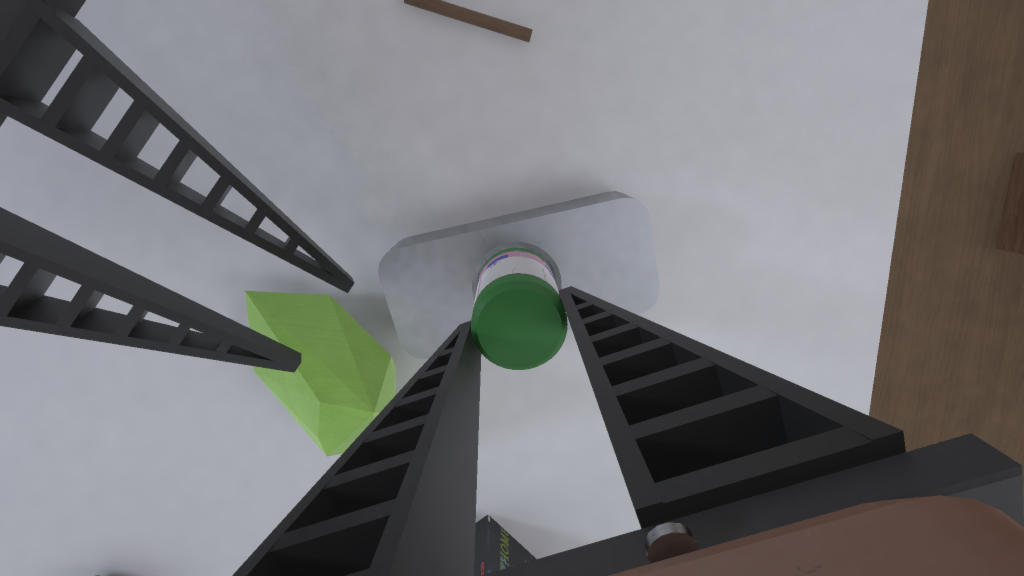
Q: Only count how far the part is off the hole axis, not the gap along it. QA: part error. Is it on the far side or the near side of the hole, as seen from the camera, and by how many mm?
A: Near side, 5 mm

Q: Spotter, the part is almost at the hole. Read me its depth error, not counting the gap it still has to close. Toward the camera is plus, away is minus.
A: +5 mm
